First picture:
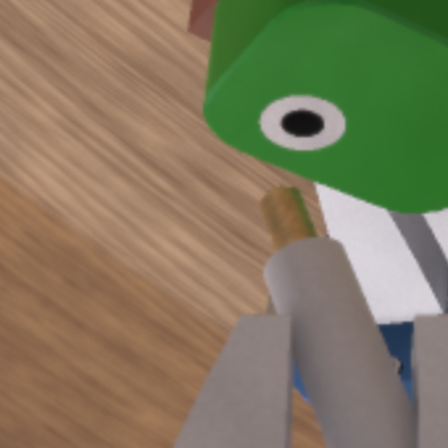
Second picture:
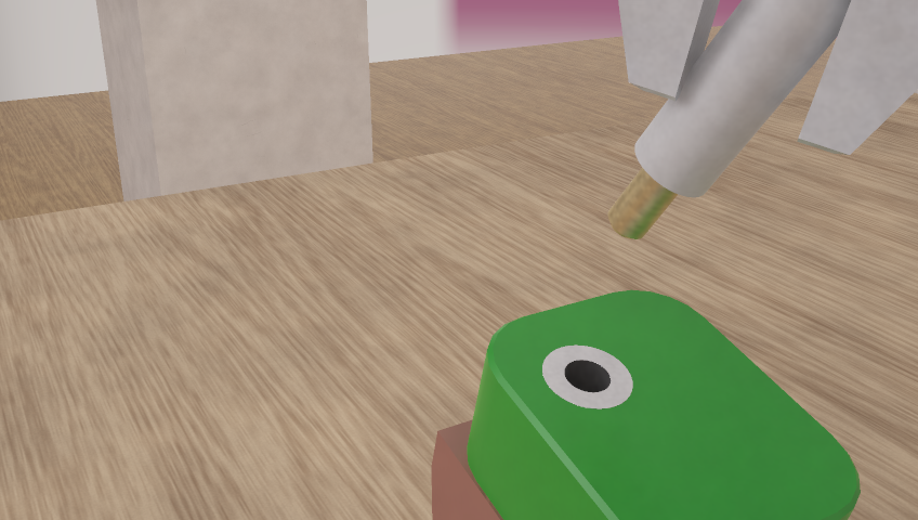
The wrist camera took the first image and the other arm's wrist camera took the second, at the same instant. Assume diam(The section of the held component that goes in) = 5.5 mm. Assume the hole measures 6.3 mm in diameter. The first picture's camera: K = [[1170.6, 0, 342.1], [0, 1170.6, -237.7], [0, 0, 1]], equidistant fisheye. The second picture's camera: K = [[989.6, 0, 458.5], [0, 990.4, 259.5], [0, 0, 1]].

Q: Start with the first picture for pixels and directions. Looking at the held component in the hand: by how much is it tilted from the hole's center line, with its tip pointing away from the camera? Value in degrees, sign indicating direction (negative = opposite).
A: 2
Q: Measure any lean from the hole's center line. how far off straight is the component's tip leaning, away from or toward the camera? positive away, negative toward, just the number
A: +2°
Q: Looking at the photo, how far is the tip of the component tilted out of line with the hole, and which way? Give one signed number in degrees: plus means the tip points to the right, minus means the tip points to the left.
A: -19°
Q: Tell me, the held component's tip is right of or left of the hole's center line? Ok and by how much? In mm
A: 2.7 mm left
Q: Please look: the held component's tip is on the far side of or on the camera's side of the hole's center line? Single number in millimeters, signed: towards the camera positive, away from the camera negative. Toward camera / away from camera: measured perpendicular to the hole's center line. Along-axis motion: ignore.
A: 7.6
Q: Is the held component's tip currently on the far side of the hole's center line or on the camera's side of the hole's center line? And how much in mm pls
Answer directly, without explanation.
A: 7.6 mm to the camera's side
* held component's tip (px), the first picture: x=278, y=195
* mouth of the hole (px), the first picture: x=302, y=123
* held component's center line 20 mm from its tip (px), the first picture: x=327, y=322
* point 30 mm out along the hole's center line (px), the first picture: x=295, y=301
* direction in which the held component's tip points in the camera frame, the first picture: [-0.32, -0.49, 0.81]
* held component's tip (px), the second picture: x=623, y=227
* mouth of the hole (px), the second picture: x=587, y=376
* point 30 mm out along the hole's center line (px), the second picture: x=643, y=183
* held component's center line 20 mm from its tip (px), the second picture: x=715, y=111
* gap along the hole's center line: 18.7 mm
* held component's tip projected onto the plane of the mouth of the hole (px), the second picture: x=591, y=338
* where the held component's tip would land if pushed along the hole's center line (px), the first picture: x=284, y=87
